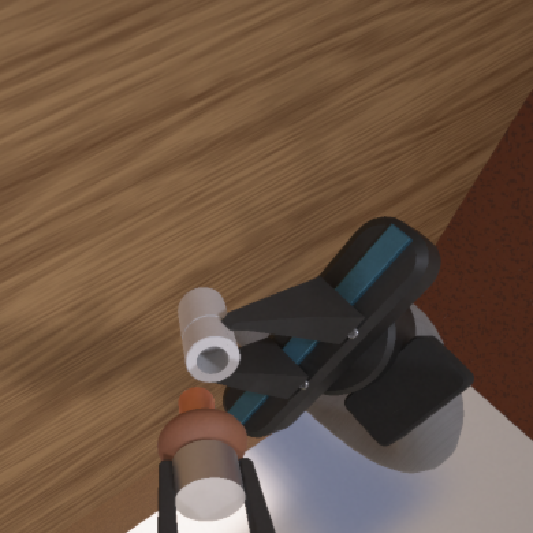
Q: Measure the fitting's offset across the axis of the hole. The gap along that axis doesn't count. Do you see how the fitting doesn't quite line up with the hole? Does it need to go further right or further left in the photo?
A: It needs to go further right.
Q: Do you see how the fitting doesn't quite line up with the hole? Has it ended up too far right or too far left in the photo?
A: It's ended up too far left.
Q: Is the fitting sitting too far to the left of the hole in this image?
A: Yes
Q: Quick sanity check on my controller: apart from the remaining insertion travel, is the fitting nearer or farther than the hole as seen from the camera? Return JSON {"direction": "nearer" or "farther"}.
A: {"direction": "nearer"}
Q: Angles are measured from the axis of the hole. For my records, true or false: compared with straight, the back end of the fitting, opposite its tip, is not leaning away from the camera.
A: False
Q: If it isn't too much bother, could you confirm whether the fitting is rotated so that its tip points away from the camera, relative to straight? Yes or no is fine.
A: No
